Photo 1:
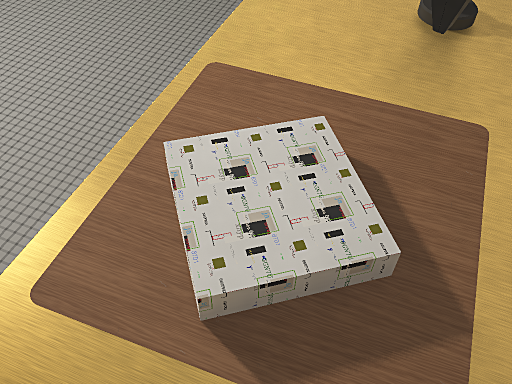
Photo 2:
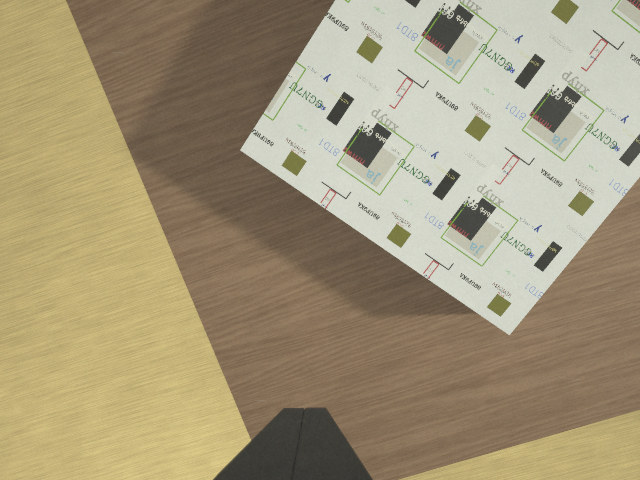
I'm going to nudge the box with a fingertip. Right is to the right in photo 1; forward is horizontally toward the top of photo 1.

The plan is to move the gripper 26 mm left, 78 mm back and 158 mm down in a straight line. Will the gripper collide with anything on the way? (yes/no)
no
